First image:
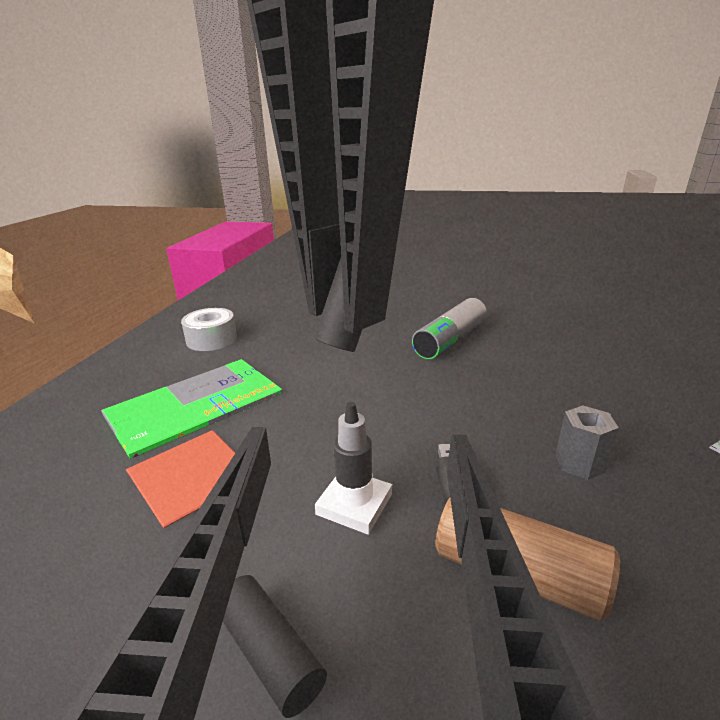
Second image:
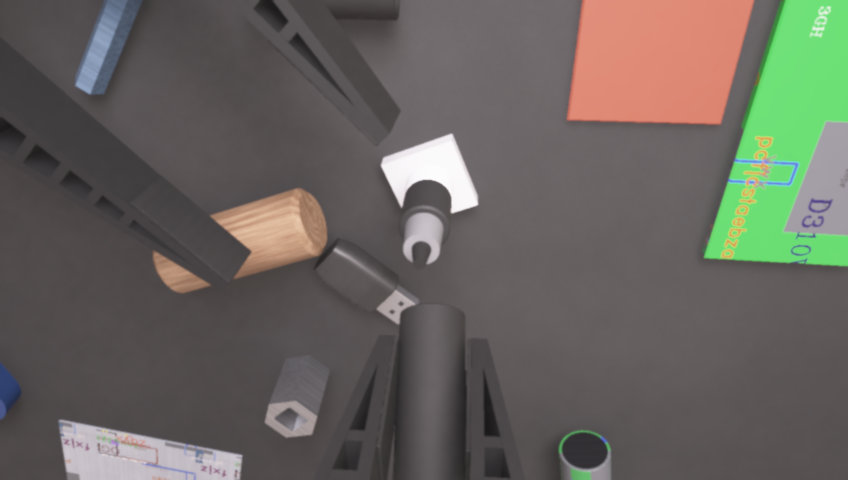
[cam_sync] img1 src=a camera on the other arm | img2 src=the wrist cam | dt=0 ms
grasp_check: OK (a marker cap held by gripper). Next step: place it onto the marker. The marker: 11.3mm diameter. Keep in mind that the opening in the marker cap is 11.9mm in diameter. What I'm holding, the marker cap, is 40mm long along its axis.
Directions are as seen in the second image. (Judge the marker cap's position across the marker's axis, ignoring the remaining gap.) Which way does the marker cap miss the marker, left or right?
right

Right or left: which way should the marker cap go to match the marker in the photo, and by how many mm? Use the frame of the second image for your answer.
Left, 4.7 mm

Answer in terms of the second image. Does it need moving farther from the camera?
Yes.

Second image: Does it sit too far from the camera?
No.

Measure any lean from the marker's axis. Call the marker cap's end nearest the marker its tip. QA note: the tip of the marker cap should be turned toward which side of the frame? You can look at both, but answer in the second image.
Right

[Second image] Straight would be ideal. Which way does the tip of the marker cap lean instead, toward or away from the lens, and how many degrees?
Toward the lens, 29°

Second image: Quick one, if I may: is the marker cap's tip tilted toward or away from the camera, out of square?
Toward

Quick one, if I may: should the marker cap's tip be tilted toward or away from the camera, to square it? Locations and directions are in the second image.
Away
